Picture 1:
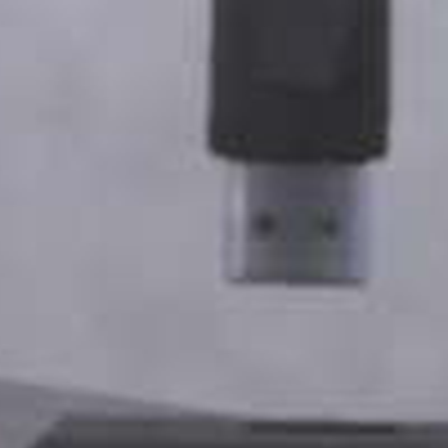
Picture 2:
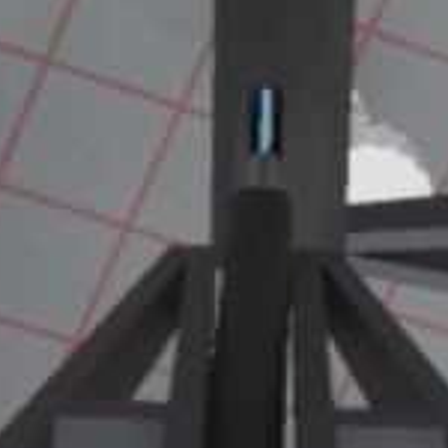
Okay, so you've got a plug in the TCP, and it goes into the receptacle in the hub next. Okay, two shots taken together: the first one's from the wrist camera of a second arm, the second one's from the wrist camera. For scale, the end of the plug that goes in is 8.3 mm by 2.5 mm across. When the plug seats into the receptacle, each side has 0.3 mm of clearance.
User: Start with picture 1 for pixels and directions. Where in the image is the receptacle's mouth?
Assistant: (322, 427)

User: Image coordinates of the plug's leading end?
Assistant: (295, 284)

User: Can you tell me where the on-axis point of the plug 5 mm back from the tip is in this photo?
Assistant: (297, 194)

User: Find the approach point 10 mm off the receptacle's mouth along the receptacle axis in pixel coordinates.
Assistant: (326, 245)

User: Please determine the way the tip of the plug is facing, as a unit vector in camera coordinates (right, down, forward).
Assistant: [-0.02, 0.98, -0.20]

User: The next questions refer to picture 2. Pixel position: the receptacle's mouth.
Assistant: (266, 125)

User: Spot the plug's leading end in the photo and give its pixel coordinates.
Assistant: (263, 190)

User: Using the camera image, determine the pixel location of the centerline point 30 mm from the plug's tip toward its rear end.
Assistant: (246, 442)

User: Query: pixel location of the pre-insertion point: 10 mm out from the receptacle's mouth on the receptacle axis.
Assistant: (265, 188)

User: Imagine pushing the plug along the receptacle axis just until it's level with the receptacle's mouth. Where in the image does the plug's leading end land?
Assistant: (264, 141)

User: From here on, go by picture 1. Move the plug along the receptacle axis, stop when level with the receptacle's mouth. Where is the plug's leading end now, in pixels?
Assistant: (292, 426)

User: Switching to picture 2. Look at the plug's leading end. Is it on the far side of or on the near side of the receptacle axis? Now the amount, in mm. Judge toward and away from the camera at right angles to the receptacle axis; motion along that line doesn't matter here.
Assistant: Far side, 2 mm

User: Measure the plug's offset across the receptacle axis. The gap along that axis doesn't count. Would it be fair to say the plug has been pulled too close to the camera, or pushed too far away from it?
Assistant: pushed

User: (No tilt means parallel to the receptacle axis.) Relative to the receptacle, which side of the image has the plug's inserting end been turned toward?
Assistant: Right
